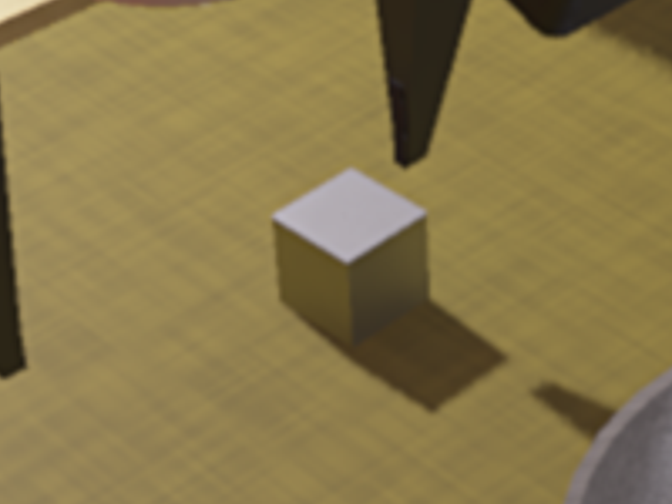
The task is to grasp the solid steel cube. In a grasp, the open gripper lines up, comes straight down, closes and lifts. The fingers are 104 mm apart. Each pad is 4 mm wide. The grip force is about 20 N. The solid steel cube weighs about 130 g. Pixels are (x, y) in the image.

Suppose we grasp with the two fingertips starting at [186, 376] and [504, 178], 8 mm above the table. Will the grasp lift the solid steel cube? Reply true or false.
true
